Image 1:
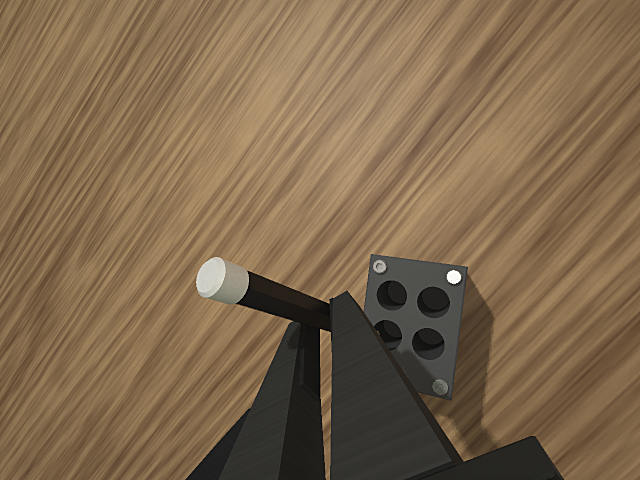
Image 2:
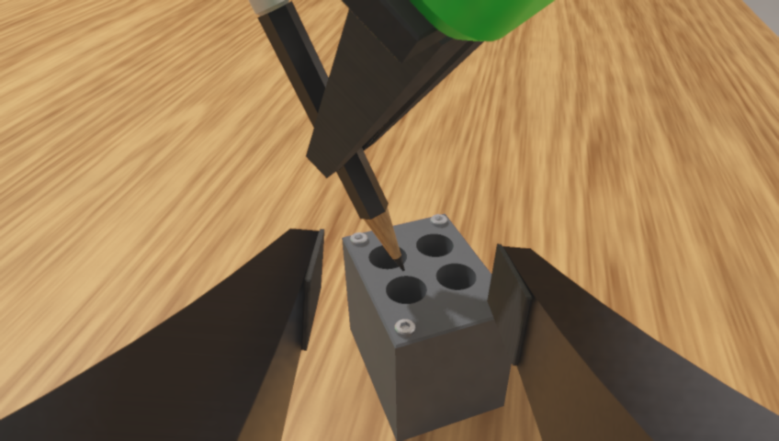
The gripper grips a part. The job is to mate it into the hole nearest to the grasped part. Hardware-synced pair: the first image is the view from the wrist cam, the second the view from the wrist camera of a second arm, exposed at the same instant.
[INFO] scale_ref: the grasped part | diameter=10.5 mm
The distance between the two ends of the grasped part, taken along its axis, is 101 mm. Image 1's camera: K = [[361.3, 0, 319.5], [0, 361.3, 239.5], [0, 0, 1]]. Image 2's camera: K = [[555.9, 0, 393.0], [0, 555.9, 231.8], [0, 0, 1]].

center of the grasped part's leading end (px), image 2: [403, 270]
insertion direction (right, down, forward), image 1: [0.33, 0.07, 0.94]
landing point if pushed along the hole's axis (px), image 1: [385, 333]
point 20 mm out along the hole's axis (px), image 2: [406, 244]
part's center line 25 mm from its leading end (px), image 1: [355, 327]
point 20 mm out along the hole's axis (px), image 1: [379, 343]
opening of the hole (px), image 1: [386, 335]
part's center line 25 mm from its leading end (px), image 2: [373, 210]
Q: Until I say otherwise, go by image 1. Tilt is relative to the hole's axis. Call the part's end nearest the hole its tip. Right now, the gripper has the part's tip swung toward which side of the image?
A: Right
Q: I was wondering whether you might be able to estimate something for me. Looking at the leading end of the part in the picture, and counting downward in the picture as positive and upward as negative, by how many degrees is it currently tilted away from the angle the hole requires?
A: +17°
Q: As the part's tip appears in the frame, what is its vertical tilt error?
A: Tip tilted down
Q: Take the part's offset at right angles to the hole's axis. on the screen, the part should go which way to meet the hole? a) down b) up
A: a
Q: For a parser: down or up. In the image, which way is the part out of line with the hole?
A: up
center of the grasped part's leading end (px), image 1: [382, 336]
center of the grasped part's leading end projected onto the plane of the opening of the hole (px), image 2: [403, 288]
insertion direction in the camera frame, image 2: [0.01, 0.80, 0.61]
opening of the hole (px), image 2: [406, 289]
